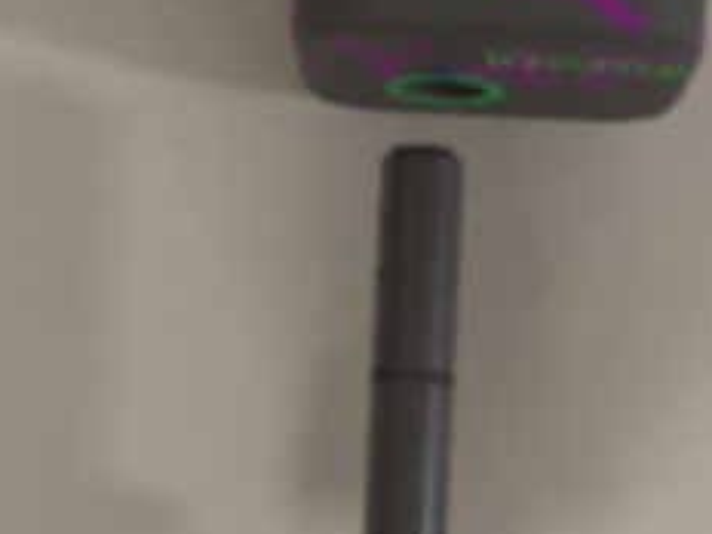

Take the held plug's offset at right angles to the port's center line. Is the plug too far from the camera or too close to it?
Too close to the camera, by 3.6 mm.

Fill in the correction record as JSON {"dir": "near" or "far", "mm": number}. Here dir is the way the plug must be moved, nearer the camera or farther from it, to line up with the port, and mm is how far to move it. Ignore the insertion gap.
{"dir": "far", "mm": 3.6}

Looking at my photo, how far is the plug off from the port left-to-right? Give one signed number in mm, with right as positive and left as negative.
-1.3 mm

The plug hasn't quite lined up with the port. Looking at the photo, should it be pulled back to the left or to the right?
It should be pulled back to the right.

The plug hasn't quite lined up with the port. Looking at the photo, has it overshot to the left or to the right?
It has overshot to the left.
